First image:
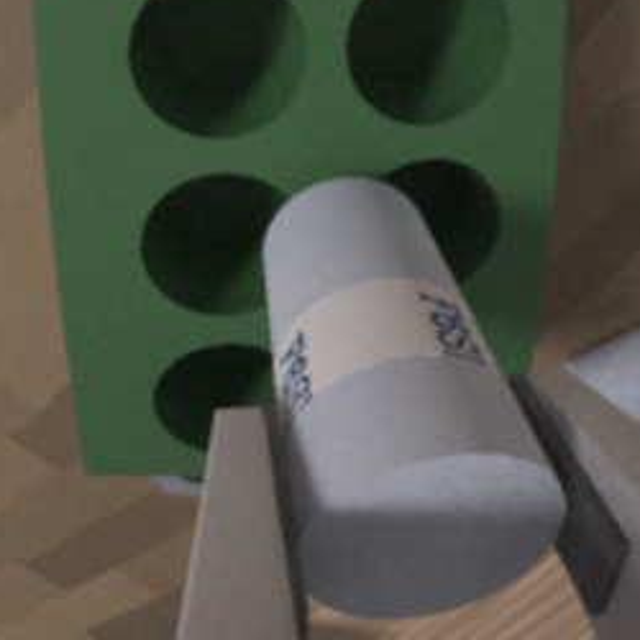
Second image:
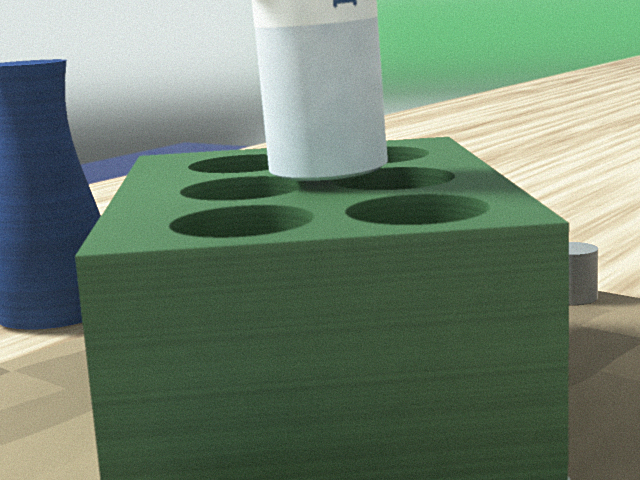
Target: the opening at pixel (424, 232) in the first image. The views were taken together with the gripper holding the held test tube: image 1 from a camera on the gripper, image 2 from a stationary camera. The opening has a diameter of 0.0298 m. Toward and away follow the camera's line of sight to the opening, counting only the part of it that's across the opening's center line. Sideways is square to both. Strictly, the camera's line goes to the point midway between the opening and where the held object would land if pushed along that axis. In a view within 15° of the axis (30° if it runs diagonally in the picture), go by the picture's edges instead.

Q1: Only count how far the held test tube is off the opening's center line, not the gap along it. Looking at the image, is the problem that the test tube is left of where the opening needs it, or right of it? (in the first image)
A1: It's left of it.
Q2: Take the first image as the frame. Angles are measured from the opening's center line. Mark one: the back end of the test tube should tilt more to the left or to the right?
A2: right
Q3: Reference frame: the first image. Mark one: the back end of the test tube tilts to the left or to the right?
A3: left
